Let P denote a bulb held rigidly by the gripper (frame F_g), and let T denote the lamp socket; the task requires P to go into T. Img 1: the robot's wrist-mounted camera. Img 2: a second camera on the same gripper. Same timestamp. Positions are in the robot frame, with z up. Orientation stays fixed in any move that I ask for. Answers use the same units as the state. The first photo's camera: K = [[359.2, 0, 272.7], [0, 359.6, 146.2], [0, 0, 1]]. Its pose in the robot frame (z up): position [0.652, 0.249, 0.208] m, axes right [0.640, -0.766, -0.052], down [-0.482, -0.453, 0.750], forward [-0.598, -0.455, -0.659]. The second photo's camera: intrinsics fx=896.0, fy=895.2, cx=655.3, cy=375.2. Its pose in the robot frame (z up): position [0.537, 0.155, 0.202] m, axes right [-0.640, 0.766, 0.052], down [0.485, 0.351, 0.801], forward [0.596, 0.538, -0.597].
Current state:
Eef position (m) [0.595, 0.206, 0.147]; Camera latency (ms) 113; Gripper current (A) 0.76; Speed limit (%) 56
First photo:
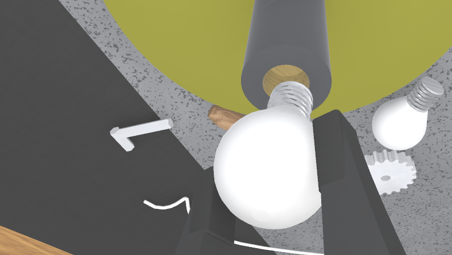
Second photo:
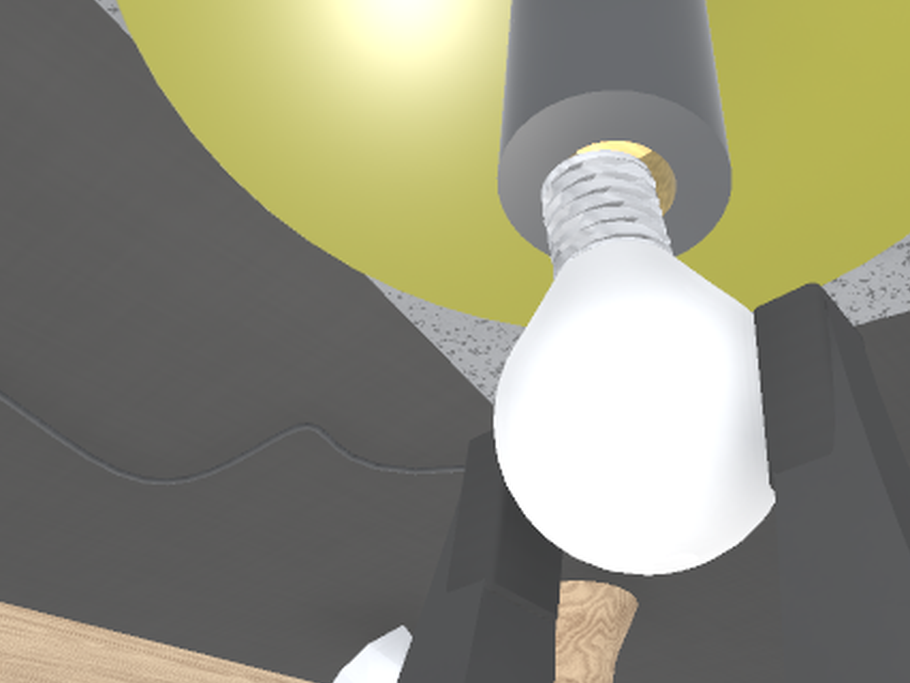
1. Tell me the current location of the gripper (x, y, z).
[0.595, 0.206, 0.147]
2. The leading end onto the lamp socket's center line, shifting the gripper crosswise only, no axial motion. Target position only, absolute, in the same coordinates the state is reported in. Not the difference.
[0.596, 0.210, 0.147]
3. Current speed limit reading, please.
56%
